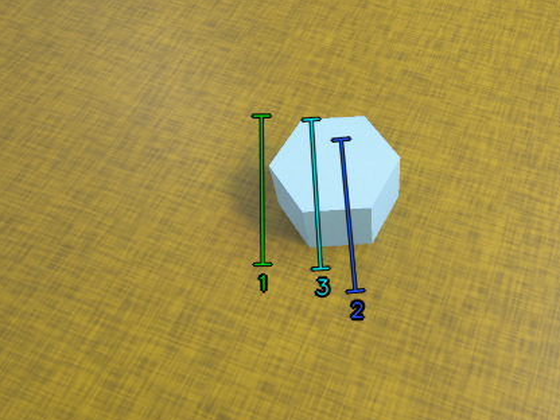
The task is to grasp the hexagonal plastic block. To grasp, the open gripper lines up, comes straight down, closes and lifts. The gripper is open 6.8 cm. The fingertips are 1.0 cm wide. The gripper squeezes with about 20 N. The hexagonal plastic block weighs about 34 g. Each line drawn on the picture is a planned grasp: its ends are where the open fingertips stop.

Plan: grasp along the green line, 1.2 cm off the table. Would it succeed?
No
